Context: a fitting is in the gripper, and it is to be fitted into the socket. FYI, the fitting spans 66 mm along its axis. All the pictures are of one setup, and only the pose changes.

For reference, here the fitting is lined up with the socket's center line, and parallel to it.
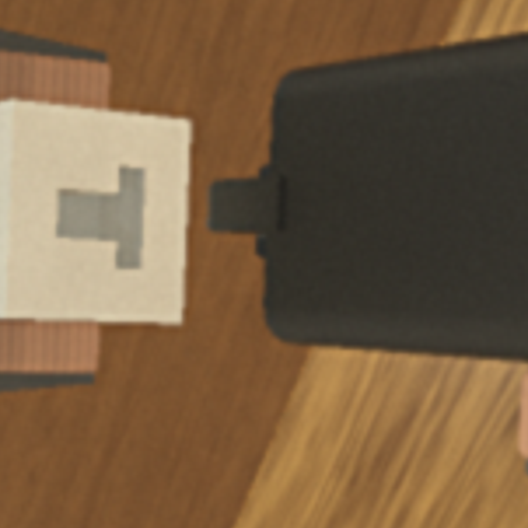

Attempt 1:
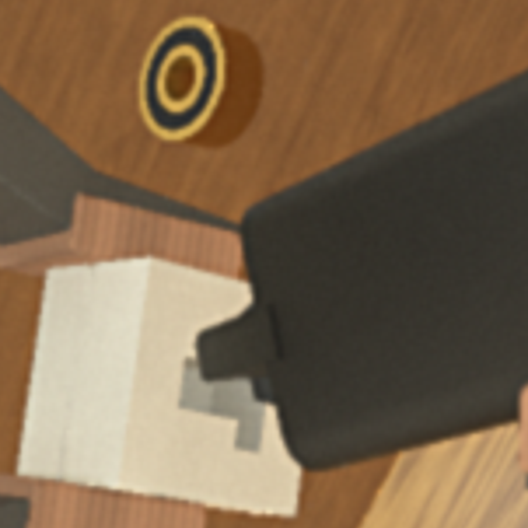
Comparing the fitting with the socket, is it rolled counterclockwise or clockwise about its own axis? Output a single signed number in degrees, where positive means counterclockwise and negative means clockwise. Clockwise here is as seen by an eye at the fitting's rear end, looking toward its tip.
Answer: 14

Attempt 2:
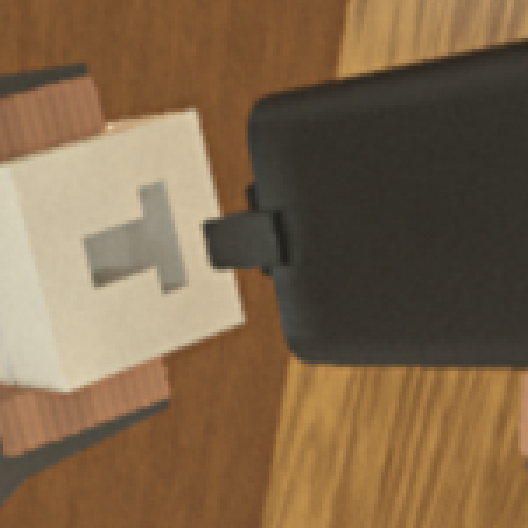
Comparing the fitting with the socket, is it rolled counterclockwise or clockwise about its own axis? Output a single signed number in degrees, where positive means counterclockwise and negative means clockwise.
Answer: -4

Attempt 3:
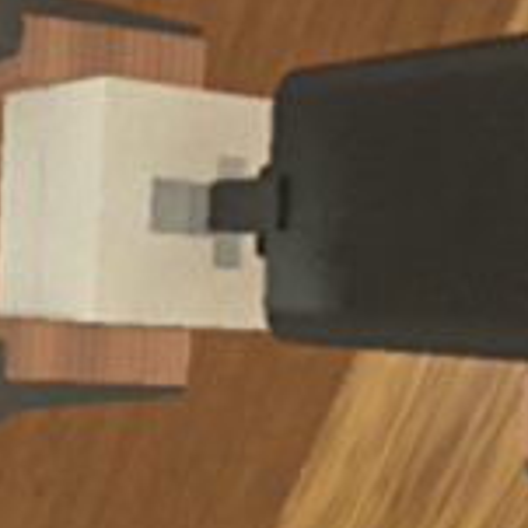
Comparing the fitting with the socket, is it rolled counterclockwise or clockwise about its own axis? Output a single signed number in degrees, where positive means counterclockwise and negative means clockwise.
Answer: 1

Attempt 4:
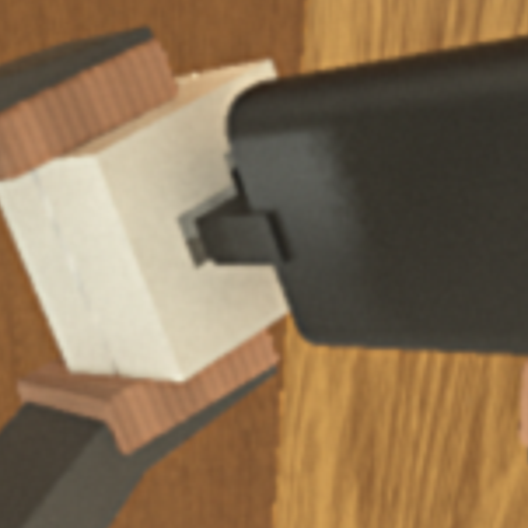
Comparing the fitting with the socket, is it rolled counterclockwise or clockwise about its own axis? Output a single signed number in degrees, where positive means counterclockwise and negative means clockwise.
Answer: 0

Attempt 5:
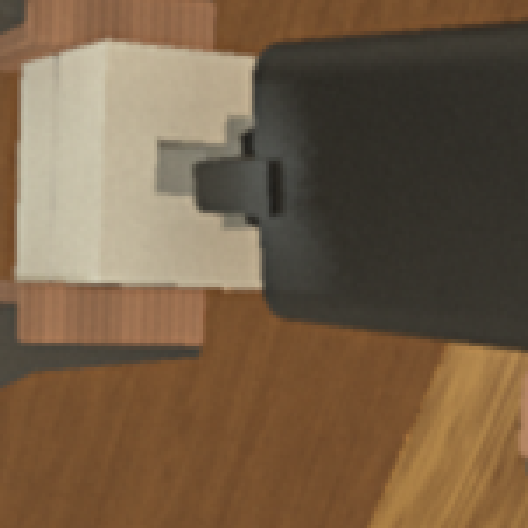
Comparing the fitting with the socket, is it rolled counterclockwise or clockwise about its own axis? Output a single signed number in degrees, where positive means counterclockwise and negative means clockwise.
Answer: 9

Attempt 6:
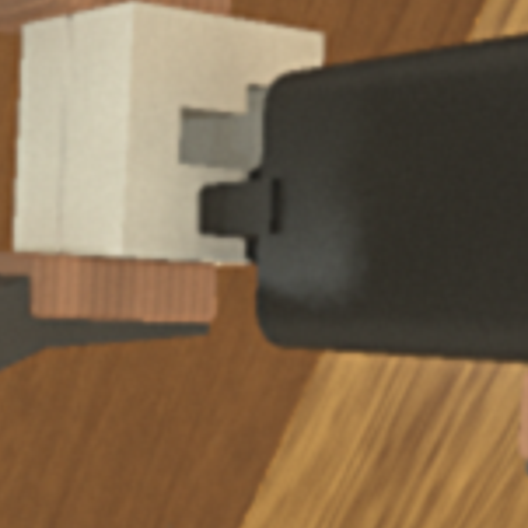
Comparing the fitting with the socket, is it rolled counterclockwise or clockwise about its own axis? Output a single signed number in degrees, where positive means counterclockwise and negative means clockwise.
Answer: 0

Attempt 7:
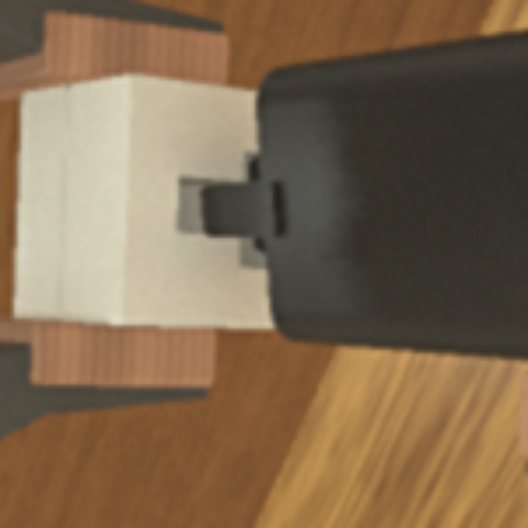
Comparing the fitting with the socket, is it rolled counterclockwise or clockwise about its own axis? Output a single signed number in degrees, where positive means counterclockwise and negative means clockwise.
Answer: 9
